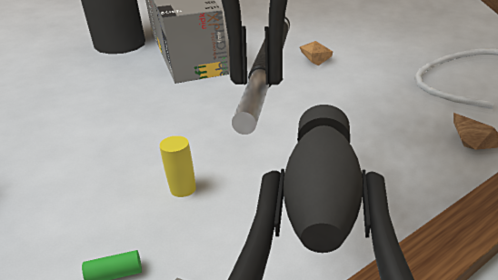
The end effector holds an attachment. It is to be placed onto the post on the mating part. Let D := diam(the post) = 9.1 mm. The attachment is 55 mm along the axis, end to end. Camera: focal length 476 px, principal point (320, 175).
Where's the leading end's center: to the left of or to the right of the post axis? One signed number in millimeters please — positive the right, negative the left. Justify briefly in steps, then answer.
Leading end at (324, 126), post at (243, 123)
Gap along the axis ≈ 2.3 mm
Pushed straight on, it lands at (324, 123)
Its miss has a component of 78.7 px to the right
Scale that way ≈ 2.73 px/mm
Offset = 78.7 / 2.73 = 28.8 mm
Final answer: 28.8
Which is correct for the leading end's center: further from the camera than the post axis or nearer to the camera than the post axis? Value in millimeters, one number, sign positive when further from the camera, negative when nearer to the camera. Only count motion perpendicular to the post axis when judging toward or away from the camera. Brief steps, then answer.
Leading end at (324, 126), post at (243, 123)
Gap along the axis ≈ 2.3 mm
Pushed straight on, it lands at (324, 123)
Its miss has a component of 16.2 px nearer to the camera
Scale that way ≈ 2.49 px/mm
Offset = 16.2 / 2.49 = 6.5 mm
Final answer: -6.5
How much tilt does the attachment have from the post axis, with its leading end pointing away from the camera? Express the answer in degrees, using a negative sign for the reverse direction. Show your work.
If it were straight, the attachment would be seen about 24° from end-on
It's seen about 34° from end-on
Its back end leans 34 - 24 = 10° further from the camera, so its leading end points nearer to the camera
Final answer: -10
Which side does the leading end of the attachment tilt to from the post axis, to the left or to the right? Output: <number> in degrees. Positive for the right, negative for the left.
-2
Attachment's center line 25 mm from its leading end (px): (323, 169)
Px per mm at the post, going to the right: 2.8
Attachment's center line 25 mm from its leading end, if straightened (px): (323, 158)
